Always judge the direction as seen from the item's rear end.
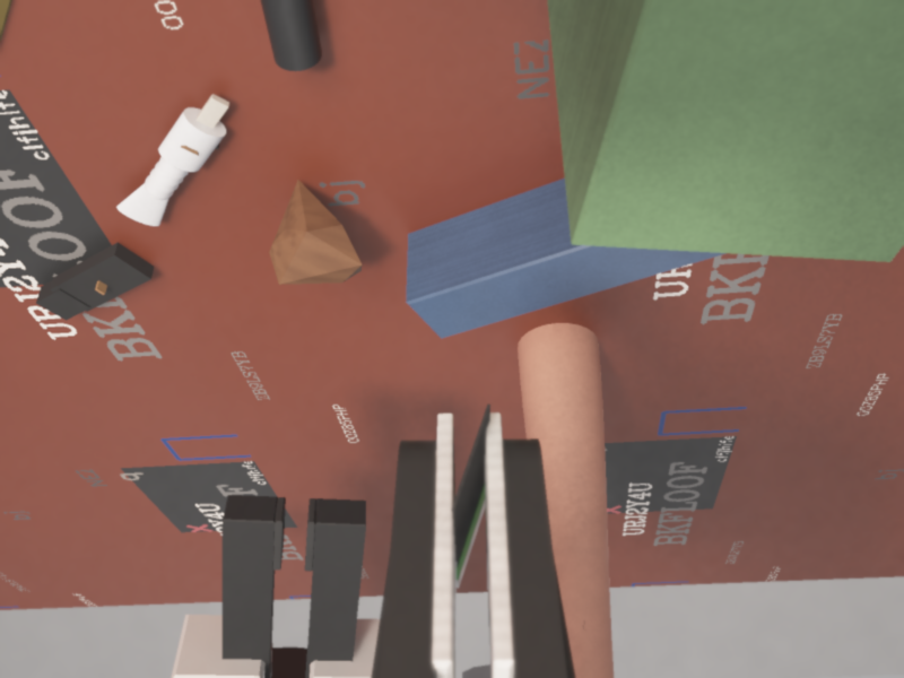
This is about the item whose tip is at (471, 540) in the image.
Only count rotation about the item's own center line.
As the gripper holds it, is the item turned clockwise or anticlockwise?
Clockwise
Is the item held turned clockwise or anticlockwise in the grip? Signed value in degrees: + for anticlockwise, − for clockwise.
-18
